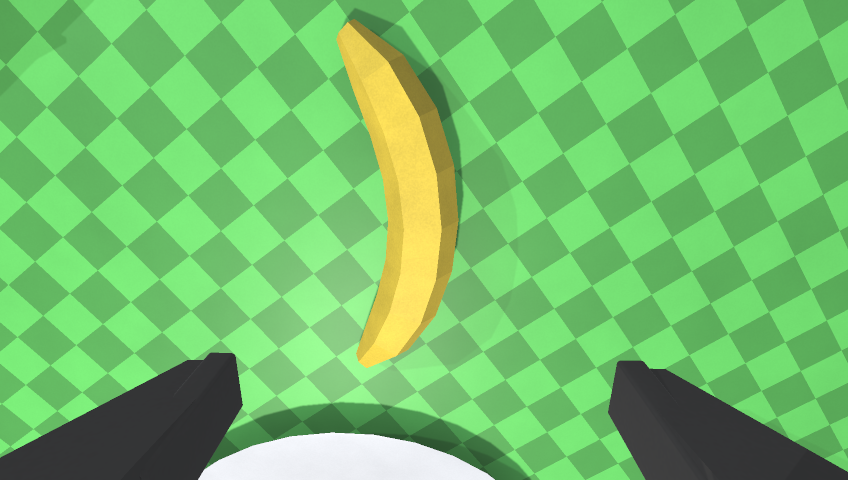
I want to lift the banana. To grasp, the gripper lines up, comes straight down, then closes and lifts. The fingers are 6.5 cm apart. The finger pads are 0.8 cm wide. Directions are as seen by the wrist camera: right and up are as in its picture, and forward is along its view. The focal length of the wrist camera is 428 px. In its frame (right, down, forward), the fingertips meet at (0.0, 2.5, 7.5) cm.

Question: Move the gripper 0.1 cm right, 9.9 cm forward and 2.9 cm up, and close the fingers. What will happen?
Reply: The fingers miss it, and close on air.
